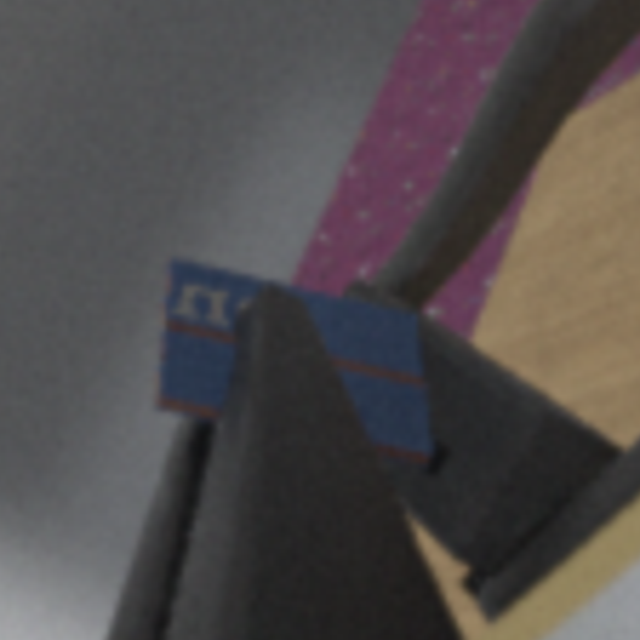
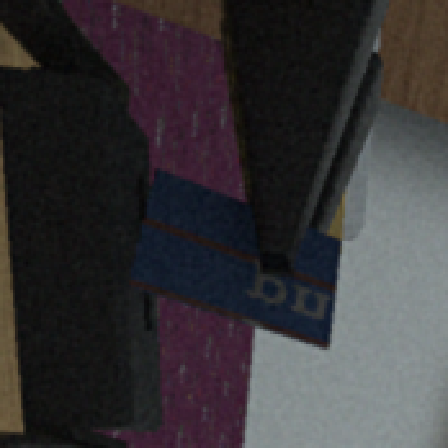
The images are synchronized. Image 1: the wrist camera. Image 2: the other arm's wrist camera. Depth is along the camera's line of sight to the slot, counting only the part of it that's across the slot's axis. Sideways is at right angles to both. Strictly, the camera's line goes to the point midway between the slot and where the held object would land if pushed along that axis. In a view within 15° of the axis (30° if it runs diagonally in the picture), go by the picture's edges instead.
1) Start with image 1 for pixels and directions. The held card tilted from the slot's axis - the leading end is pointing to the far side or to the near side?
Near side
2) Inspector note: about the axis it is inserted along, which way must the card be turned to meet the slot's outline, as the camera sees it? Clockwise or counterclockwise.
counterclockwise
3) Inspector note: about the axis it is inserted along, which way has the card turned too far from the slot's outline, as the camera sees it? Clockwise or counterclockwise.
clockwise
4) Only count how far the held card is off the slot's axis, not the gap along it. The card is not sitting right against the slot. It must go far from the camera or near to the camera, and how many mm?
Far from the camera, by 4 mm.
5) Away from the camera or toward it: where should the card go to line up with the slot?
Away from it
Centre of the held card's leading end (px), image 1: (421, 387)
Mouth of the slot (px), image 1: (395, 424)
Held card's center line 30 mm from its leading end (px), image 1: (179, 332)
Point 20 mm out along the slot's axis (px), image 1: (264, 363)
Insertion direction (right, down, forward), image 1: [0.81, 0.37, 0.45]
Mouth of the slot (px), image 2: (144, 254)
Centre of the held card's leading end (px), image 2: (142, 225)
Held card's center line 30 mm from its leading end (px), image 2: (324, 290)
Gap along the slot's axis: 2 mm
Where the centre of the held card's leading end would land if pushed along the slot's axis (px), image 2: (132, 224)
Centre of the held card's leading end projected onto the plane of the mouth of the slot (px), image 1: (431, 391)
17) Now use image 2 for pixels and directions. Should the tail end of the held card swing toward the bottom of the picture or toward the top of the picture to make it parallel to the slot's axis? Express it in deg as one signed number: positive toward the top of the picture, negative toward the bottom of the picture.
16
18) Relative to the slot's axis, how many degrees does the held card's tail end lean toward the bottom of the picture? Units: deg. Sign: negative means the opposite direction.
16
